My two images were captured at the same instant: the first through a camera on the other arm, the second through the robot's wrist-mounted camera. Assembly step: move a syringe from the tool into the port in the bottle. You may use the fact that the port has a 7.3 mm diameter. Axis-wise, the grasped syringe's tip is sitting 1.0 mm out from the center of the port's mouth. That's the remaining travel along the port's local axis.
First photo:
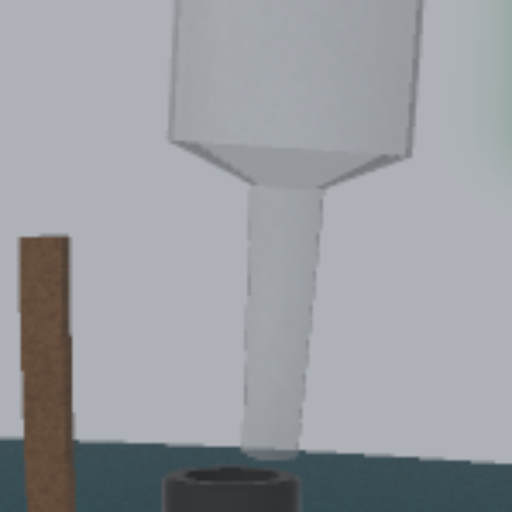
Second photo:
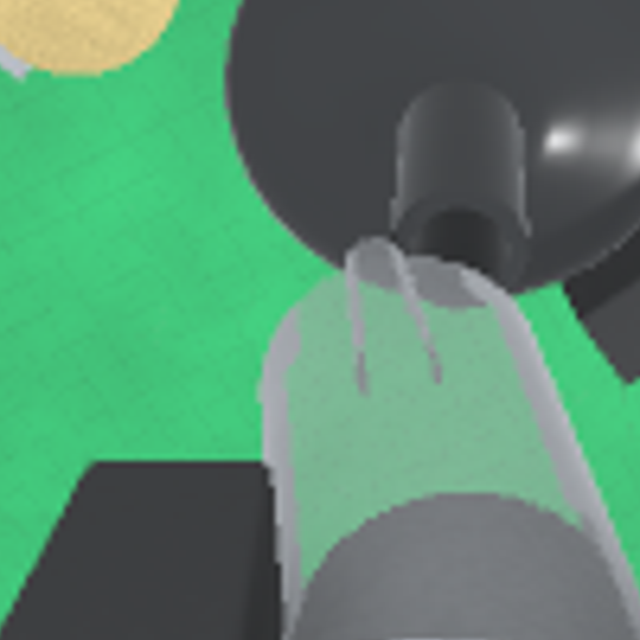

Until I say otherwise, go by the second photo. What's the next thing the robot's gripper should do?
Swing the syringe's rear end 6° to the left and 8° away from the viewer, pivoting on its tip. Move the syringe 6.3 mm to the right and 1.0 mm toward the viewer. Then guide it straight in.
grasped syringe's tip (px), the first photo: (270, 452)
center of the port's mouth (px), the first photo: (231, 474)
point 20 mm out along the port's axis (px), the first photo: (233, 203)
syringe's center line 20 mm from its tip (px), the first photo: (286, 198)
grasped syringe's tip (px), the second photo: (374, 265)
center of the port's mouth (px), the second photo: (459, 252)
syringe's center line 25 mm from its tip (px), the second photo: (404, 396)
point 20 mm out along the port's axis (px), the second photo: (458, 389)
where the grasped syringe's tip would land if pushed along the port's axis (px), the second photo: (375, 259)
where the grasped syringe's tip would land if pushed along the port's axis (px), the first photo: (269, 464)

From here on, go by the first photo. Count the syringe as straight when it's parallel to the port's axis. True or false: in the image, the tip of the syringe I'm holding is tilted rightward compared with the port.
False
